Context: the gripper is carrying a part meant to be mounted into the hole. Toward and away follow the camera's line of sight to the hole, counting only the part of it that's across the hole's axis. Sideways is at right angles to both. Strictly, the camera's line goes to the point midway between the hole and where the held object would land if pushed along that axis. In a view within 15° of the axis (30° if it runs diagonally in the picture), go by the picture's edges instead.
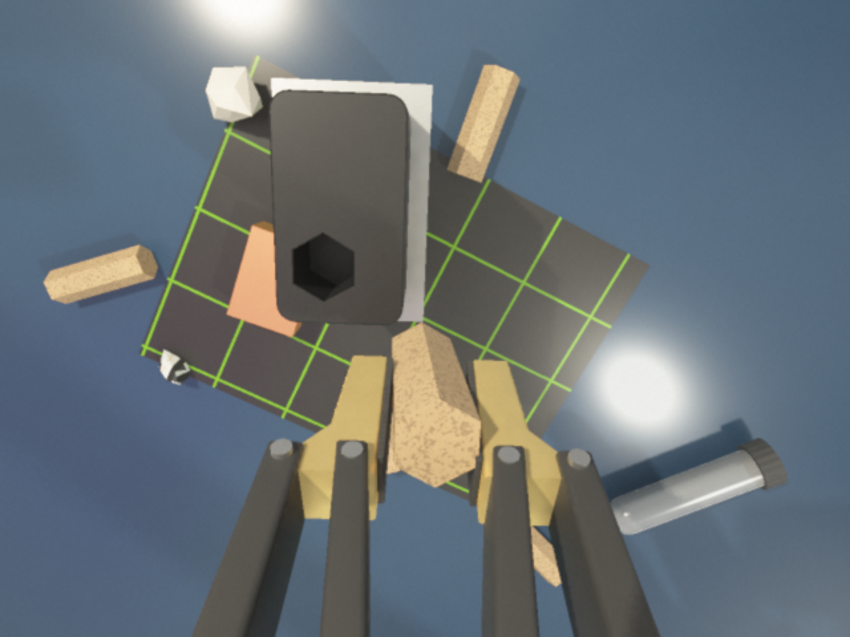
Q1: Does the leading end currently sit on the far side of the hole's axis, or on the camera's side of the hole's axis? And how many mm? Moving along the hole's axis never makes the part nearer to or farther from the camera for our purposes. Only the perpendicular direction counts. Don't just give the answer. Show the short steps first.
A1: Leading end at (420, 354), hole at (323, 268)
Gap along the axis ≈ 6.6 mm
Pushed straight in, it lands at (420, 347)
Its miss has a component of 41.5 px away from the camera
Scale that way ≈ 2.93 px/mm
Offset = 41.5 / 2.93 = 14.2 mm
Answer: far side, 14.2 mm
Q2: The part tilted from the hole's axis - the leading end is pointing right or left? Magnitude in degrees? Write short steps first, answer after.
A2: Leading end at (420, 354)
50 mm back along its center line: (433, 425)
If it were straight, that would be at (419, 426)
The difference has a component of 12.9 px right
At about 4.24 px/mm, that's 12.9 / 4.24 = 3.0 mm
Its tail end leans asin(3.0 / 50) = 3° that way, so its leading end points left
Answer: left, 3 degrees
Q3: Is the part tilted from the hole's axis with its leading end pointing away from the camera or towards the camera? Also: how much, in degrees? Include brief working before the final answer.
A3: Leading end at (420, 354)
50 mm back along its center line: (433, 425)
If it were straight, that would be at (419, 426)
The difference has a component of 5.3 px towards the camera
At about 3.94 px/mm, that's 5.3 / 3.94 = 1.3 mm
Its tail end leans asin(1.3 / 50) = 1° that way, so its leading end points away from the camera
Answer: away, 1 degree
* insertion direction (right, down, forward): [0.00, -0.27, 0.96]
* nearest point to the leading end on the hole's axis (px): (319, 272)
